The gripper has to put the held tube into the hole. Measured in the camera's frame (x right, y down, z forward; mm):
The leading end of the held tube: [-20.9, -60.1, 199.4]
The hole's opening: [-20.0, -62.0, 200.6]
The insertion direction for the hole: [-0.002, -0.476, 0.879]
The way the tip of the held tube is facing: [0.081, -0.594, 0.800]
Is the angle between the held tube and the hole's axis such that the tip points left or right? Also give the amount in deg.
right, 4.7°
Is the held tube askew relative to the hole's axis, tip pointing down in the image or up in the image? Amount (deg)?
up, 8.1°
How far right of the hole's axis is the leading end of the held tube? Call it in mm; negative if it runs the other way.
-0.9
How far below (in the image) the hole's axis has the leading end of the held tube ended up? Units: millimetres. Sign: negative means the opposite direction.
+1.0
